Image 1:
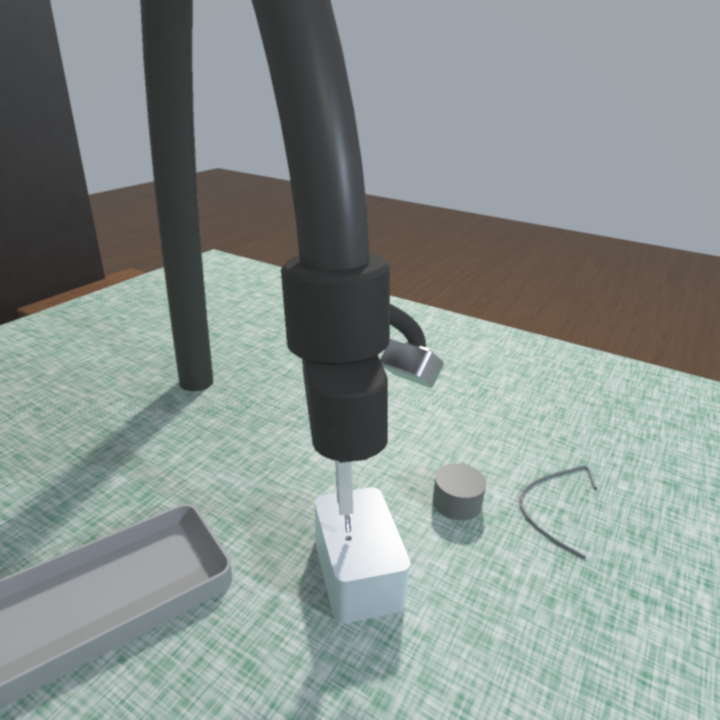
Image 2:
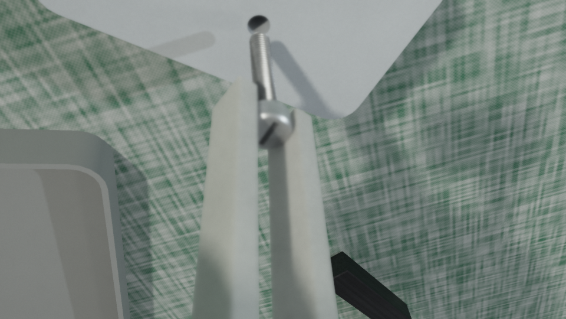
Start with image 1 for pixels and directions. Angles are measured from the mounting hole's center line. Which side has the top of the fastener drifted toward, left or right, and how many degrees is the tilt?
Left, 4°
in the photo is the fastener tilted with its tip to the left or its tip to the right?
right
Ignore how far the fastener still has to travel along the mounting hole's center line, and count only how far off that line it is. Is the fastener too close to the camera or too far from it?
Too far
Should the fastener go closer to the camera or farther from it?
Closer
